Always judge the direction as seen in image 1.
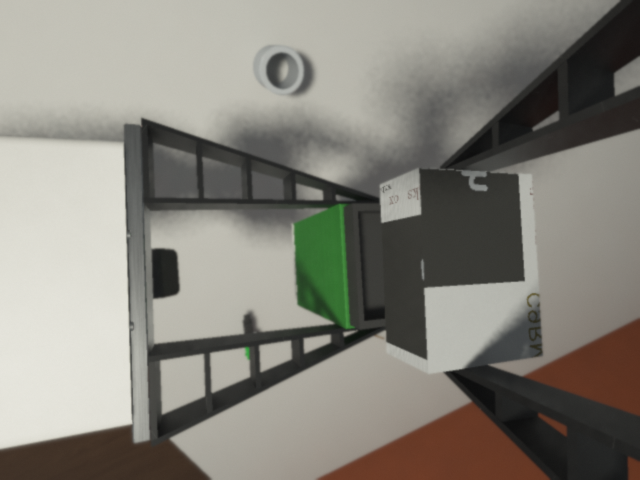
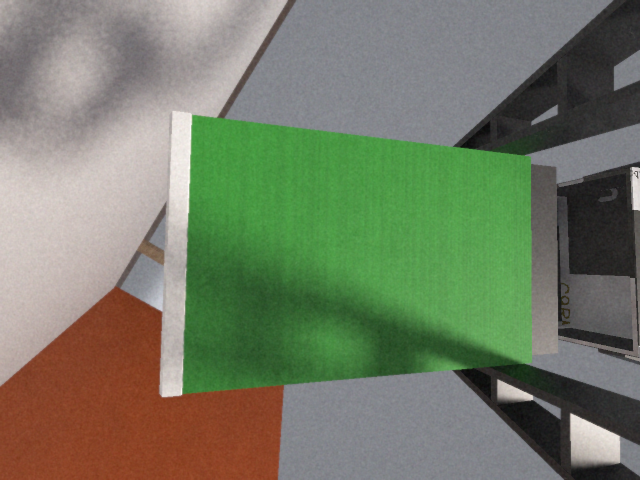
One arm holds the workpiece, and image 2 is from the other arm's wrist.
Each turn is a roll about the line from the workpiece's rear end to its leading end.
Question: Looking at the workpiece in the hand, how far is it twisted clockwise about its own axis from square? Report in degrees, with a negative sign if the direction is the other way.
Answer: -3
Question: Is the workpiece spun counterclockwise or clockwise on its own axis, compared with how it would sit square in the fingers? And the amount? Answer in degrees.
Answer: 3 deg counterclockwise
